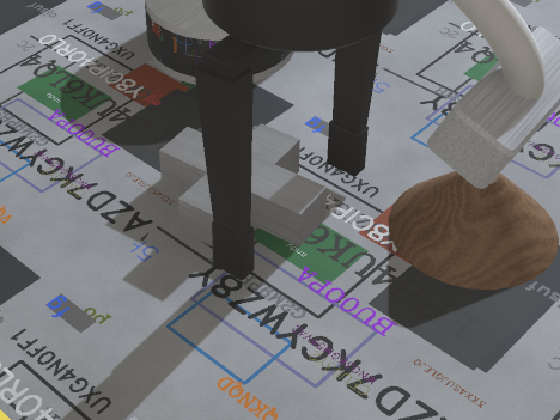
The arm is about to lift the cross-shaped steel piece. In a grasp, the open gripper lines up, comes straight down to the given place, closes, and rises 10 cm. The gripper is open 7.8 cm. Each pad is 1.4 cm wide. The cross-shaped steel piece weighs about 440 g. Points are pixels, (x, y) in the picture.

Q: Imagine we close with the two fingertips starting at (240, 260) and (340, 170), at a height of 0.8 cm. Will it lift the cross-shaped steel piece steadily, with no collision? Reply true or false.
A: true
